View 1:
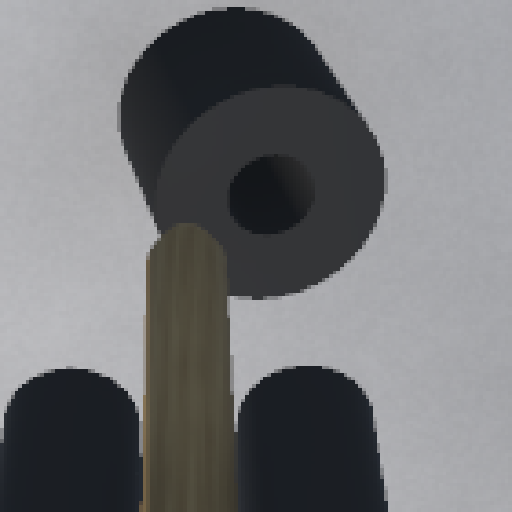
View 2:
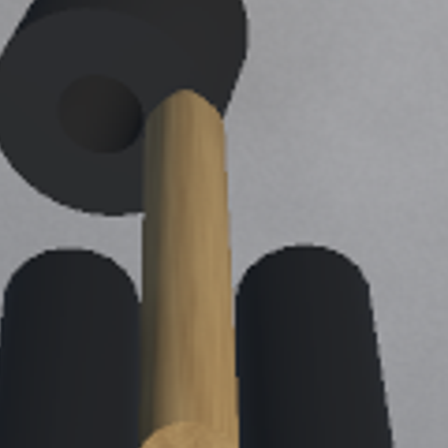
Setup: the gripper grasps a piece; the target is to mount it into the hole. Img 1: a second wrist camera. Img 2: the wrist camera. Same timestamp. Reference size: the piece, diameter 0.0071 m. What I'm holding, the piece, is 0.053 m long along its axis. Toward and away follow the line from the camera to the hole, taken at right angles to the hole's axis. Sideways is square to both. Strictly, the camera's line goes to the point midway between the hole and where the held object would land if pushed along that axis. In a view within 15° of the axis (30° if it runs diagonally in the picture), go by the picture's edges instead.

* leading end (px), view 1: (186, 241)
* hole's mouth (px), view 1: (271, 195)
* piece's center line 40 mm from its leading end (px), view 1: (189, 496)
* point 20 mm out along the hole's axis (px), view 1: (327, 300)
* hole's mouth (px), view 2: (100, 114)
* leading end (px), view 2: (184, 109)
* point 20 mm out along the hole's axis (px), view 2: (48, 222)
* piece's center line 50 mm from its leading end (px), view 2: (188, 442)
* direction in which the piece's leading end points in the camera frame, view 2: [-0.01, -0.43, 0.90]
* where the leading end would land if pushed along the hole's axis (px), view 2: (189, 97)
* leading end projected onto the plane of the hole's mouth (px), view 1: (181, 229)
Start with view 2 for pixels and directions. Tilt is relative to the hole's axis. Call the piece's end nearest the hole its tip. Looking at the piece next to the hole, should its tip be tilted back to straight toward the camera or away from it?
Its tip should be tilted back toward the camera.
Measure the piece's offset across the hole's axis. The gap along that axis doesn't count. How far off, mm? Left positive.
-6.9 mm
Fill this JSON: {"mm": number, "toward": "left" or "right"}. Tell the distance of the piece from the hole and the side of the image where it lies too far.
{"mm": 6.9, "toward": "right"}
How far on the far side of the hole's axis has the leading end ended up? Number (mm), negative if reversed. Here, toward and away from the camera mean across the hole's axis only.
-5.6
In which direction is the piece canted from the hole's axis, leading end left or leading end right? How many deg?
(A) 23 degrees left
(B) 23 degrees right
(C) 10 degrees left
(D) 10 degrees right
C
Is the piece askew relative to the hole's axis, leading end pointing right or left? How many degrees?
left, 10 degrees
